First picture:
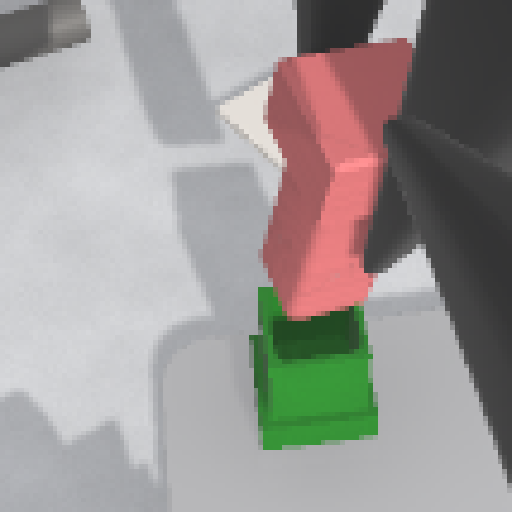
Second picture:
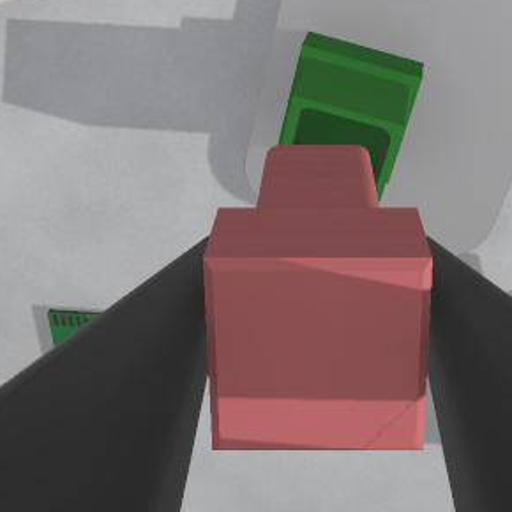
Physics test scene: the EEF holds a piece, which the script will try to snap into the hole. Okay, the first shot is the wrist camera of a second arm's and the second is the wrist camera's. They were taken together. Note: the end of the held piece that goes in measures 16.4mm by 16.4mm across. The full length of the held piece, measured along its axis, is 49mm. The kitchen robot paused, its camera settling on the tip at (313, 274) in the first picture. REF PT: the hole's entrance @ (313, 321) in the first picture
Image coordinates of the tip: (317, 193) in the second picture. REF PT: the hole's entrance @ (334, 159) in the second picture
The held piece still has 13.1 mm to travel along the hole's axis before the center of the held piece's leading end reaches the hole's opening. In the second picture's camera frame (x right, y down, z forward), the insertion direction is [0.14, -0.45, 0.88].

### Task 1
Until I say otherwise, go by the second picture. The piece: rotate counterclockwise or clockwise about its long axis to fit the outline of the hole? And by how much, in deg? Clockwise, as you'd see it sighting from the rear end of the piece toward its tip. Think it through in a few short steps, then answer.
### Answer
Across its tip, its midline runs from (266, 193) to (369, 193)
Matched to the hole, that would run from (267, 182) to (367, 205)
So it's rolled about 14° counterclockwise
=> Clockwise, 14 degrees
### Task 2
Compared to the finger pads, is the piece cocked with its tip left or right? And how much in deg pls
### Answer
0 degrees
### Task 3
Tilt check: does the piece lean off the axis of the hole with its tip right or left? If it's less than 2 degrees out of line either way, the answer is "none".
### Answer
Left
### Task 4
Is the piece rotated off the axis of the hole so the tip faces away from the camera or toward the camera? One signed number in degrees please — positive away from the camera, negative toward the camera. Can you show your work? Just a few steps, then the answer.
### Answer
If it were straight, the piece would be seen about 30° from end-on
It's seen about 21° from end-on
Its rear end leans 30 - 21 = 9° toward the camera, so its tip points away from the camera
=> 9
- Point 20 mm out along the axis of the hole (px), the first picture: (314, 256)
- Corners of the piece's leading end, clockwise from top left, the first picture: (257, 248), (337, 230), (371, 300), (288, 321)
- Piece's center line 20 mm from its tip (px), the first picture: (336, 210)
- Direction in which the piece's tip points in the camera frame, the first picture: [-0.07, 0.72, 0.69]
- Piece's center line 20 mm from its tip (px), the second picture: (317, 246)
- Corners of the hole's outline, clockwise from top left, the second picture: (299, 104), (394, 131), (368, 212), (278, 187)
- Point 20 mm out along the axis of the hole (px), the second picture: (318, 218)
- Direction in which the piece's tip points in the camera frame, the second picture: [0.00, -0.32, 0.95]
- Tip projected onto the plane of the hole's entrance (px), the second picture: (328, 157)
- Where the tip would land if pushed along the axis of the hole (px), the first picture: (313, 316)
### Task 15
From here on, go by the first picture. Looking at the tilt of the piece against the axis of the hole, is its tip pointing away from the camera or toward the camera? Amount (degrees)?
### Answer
Away, 4 degrees
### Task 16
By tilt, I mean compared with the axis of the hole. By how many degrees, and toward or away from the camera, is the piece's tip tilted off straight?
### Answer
4 degrees, away from the camera.
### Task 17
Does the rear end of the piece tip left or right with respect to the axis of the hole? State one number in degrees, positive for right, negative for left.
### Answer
11
